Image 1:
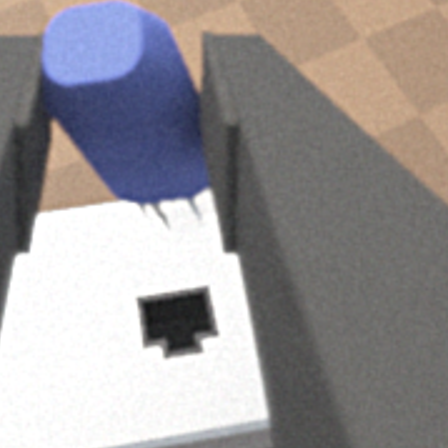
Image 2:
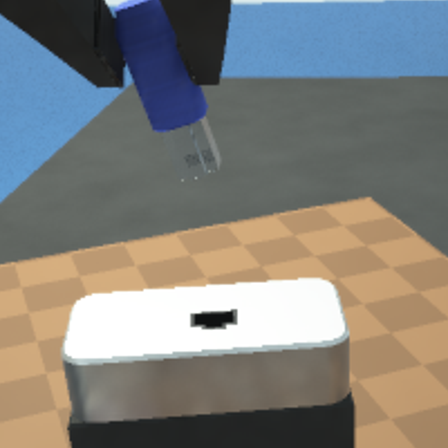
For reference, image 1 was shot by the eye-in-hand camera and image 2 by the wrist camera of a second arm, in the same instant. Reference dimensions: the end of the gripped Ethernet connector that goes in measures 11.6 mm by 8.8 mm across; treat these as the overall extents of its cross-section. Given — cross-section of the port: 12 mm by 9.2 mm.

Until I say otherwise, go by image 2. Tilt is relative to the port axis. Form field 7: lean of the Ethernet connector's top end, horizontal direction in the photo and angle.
Left, 15°
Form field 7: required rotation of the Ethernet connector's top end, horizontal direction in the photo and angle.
Right, 15°
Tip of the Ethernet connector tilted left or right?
Right
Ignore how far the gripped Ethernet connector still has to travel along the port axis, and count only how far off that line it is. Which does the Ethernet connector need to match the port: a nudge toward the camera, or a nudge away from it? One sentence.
It needs a nudge toward the camera.
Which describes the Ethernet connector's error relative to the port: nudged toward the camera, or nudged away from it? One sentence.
It's nudged away from the camera.
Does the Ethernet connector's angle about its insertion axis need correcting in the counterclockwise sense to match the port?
Yes.
